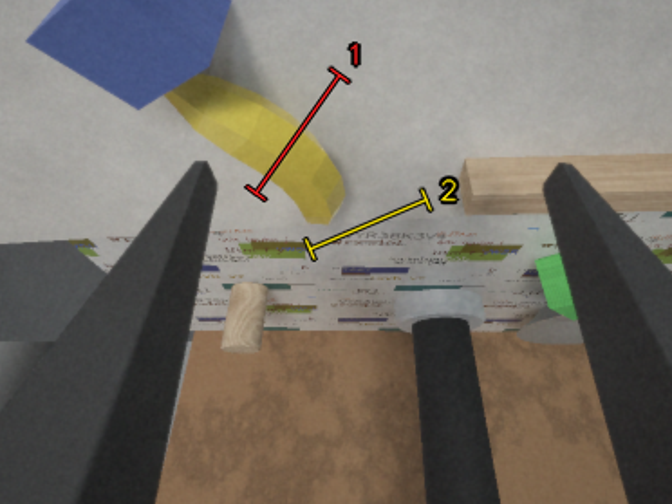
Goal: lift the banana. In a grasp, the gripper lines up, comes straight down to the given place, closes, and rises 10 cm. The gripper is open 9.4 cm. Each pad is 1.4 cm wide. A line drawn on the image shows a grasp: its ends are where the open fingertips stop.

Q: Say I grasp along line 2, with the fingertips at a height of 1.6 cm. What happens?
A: The fingers miss it, and close on air.
